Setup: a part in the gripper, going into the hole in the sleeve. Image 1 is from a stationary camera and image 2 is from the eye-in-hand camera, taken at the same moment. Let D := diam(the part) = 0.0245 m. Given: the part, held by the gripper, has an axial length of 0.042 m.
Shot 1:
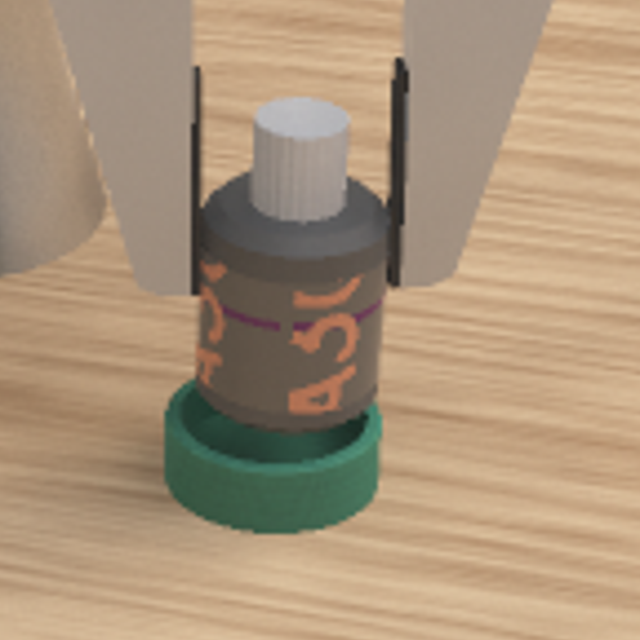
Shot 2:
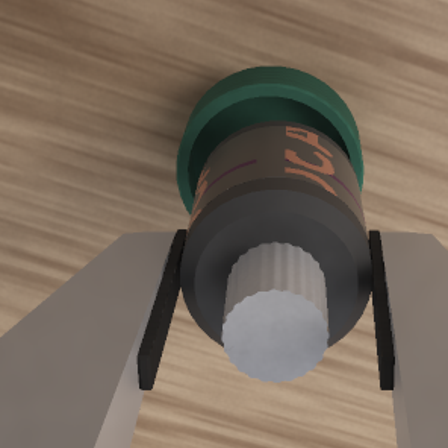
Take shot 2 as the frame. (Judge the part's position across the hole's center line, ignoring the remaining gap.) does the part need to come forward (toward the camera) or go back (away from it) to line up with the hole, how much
forward, 1.2 mm

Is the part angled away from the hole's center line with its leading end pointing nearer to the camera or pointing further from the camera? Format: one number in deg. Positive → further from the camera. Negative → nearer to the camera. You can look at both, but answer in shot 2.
0

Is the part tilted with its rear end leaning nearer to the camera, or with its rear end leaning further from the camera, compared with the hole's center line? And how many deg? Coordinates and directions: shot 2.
0°

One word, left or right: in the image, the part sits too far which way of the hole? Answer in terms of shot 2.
right

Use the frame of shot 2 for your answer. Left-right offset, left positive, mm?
-1.5 mm

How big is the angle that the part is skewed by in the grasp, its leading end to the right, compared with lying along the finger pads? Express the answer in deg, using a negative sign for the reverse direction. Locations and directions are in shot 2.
-2

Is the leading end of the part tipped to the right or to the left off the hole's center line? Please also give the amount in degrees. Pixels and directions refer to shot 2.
1° left
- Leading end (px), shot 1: [285, 394]
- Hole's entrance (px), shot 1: [273, 413]
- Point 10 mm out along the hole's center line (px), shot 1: [275, 350]
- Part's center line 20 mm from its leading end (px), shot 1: [293, 265]
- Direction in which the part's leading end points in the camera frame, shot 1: [0.01, 0.87, 0.49]
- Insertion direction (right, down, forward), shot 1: [0.02, 0.87, 0.49]
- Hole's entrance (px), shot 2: [270, 174]
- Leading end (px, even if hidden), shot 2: [278, 192]
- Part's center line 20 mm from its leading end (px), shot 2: [277, 251]
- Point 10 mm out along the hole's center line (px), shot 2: [267, 200]
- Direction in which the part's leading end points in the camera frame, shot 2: [-0.03, -0.38, 0.93]
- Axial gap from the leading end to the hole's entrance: 3.9 mm
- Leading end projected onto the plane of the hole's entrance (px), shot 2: [279, 182]
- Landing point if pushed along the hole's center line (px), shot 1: [284, 418]
